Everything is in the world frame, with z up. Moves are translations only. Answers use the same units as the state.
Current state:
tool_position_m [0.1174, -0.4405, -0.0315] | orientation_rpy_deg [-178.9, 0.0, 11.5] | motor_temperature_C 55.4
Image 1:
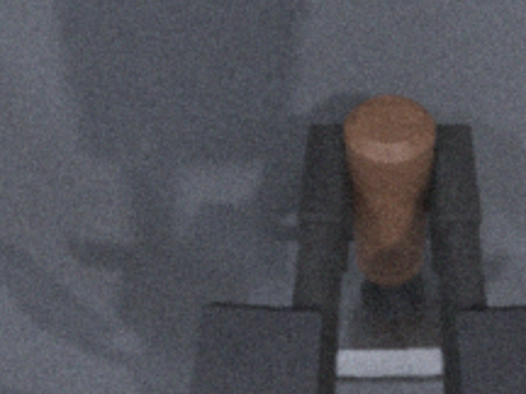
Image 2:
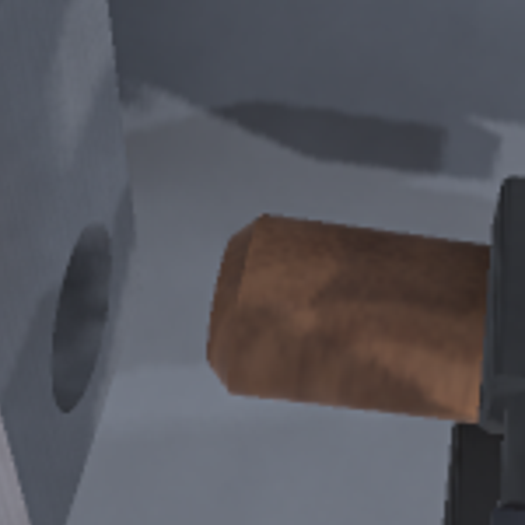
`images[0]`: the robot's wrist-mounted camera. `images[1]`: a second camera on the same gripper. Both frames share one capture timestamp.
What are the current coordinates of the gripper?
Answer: [0.1174, -0.4405, -0.0315]
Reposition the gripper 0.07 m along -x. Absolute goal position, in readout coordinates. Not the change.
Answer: [0.0474, -0.4405, -0.0315]
